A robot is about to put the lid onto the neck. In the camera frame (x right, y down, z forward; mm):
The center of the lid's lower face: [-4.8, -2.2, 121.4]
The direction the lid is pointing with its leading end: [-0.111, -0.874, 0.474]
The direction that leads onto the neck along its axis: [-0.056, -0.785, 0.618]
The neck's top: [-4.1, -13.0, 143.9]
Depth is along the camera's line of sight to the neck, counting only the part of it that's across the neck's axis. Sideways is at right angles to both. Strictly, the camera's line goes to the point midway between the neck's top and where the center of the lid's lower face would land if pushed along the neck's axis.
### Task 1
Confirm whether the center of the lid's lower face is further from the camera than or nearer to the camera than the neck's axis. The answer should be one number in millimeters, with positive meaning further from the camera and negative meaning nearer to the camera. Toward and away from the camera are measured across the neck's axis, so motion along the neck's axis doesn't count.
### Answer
-11.0

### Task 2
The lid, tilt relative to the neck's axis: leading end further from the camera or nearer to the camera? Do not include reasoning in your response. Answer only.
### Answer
Nearer

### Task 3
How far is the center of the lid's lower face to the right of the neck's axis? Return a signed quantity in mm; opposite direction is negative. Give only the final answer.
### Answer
-1.9

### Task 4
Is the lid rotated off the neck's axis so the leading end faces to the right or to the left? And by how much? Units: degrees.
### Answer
3.2° left
